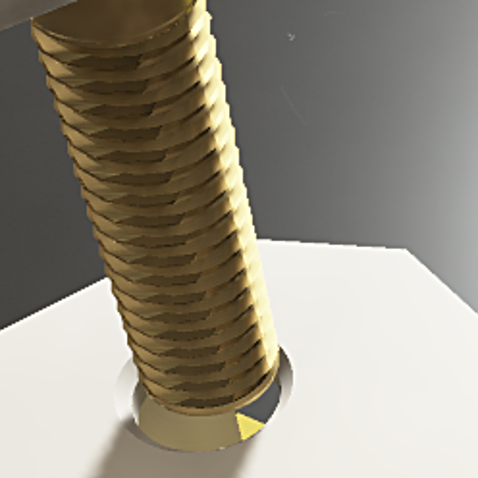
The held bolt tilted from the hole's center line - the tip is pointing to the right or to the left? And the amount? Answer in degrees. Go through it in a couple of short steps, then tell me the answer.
Tip at (210, 368)
50 mm back along its center line: (132, 66)
If it were straight, that would be at (132, 66)
The difference has a component of 0.0 px to the right
At about 8.79 px/mm, that's 0.0 / 8.79 = 0.0 mm
Its upper end leans asin(0.0 / 50) = 0° that way
So: 0 degrees
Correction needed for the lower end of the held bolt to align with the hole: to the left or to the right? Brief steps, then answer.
Tip at (210, 368), hole at (203, 385)
Gap along the axis ≈ 1.9 mm
Pushed straight in, it lands at (213, 377)
Its miss has a component of 11.1 px to the right
Scale that way ≈ 7.21 px/mm
Offset = 11.1 / 7.21 = 1.5 mm
So: left
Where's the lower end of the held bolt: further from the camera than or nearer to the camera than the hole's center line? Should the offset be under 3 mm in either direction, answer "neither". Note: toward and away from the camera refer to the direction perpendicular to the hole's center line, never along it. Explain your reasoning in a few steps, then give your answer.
Tip at (210, 368), hole at (203, 385)
Gap along the axis ≈ 1.9 mm
Pushed straight in, it lands at (213, 377)
Its miss has a component of 5.8 px further from the camera
Scale that way ≈ 5.11 px/mm
Offset = 5.8 / 5.11 = 1.1 mm
So: neither
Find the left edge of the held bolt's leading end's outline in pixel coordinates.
(146, 383)
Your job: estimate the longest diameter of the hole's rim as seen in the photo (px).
151
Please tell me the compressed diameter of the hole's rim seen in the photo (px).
107
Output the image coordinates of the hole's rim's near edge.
(217, 438)
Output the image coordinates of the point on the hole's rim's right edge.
(277, 368)
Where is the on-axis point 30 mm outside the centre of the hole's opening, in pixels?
(159, 220)
